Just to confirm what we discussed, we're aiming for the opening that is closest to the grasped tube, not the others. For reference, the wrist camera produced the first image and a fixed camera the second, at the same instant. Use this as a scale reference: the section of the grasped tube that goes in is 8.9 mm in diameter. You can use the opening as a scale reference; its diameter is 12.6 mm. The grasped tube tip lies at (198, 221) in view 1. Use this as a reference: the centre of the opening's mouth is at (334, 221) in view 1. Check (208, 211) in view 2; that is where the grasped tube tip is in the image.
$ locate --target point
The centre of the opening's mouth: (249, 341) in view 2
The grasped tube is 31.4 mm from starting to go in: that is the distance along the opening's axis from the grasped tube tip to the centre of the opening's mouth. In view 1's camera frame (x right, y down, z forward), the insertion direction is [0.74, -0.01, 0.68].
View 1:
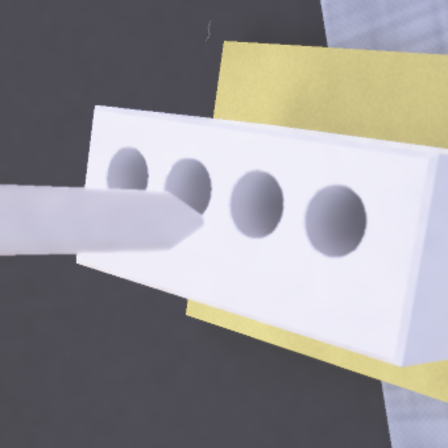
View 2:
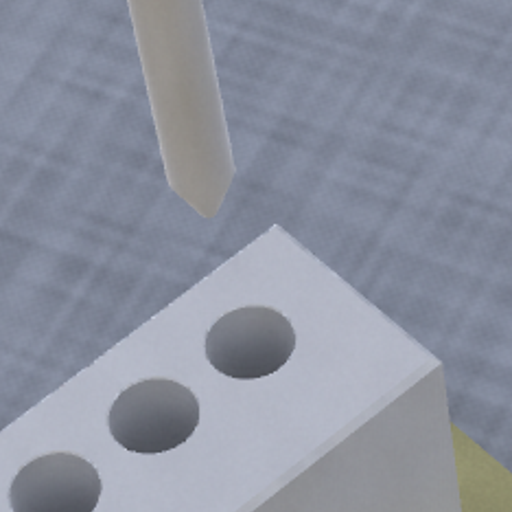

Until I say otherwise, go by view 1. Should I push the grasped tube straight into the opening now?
No. Shift the grasped tube 2.8 mm to the near side. Then slide it straight in.
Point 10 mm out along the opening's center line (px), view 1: (298, 220)
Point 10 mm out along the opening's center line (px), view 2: (240, 296)
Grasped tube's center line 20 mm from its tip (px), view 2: (187, 111)
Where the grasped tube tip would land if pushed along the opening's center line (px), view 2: (239, 355)
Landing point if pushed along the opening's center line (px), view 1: (320, 222)
